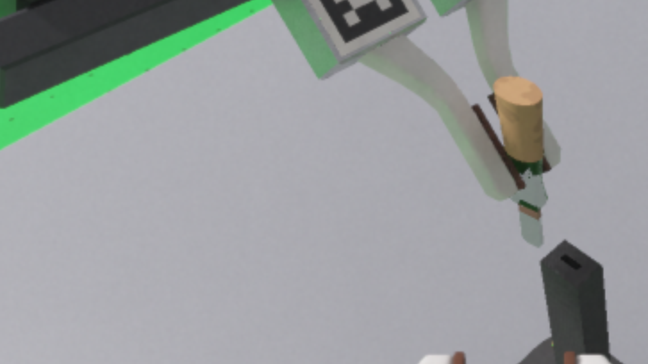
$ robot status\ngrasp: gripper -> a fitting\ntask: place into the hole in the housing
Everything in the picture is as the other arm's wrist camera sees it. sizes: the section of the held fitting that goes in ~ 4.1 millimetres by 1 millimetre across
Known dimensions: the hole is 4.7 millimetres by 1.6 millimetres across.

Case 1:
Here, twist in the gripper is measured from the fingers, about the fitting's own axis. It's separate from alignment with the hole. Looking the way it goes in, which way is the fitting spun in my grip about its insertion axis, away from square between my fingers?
Counterclockwise
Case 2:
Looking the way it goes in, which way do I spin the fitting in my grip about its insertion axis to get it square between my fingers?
Clockwise
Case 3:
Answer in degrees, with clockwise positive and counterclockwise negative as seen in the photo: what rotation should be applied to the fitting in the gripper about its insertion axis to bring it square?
+12.6°
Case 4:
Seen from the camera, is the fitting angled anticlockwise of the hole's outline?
Yes
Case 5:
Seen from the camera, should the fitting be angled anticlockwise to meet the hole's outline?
No
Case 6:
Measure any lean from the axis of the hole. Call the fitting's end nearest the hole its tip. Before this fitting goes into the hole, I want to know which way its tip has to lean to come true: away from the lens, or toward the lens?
Toward the lens
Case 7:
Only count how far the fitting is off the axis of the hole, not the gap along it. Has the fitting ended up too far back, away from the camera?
No
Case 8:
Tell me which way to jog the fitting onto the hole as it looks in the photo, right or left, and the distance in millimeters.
Right, 7 millimeters
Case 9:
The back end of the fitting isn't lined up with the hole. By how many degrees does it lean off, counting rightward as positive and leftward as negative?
+2.2°
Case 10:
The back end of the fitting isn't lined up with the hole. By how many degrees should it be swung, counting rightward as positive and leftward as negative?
-2.2°
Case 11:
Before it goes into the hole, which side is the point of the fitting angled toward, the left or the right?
It's angled toward the left.
